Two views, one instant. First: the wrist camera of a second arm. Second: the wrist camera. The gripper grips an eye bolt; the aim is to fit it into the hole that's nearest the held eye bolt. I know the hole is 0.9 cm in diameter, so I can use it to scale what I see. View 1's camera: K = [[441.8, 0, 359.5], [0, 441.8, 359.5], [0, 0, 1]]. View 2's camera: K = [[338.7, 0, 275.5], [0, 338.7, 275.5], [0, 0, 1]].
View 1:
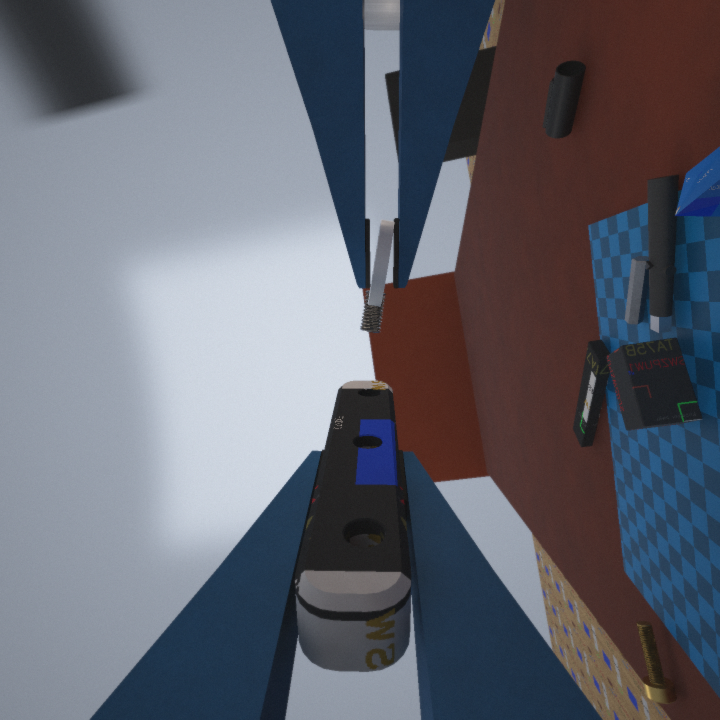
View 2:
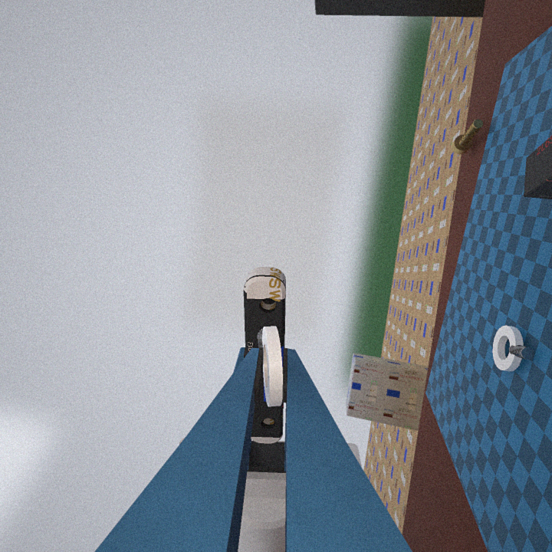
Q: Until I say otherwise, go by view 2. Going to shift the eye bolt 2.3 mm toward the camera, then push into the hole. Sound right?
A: No. Swing the eye bolt's tail end 8.7 degrees left and 5.6 degrees away from the camera, pivoting on its tip. Then make that move, and push it straight in.
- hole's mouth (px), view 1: x=369, y=392
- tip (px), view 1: x=369, y=330
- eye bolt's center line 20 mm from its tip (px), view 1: x=378, y=277
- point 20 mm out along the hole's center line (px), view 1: x=369, y=343
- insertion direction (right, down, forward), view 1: [0.01, 0.96, 0.29]
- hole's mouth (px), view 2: x=268, y=305
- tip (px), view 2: x=265, y=335
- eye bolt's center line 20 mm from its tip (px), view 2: x=270, y=358
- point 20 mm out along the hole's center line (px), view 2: x=265, y=325
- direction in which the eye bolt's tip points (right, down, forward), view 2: [-0.13, -0.31, 0.94]
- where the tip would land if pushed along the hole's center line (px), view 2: x=268, y=309
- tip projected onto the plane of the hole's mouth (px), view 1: x=370, y=394
